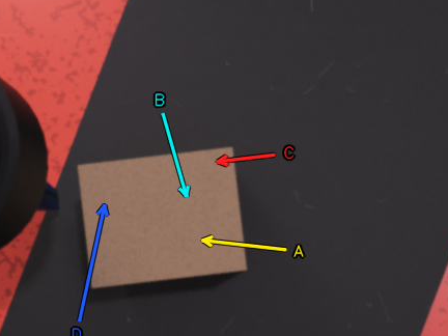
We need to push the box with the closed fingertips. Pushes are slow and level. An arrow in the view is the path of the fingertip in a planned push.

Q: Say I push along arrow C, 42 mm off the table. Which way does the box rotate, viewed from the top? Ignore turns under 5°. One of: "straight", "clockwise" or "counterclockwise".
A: counterclockwise
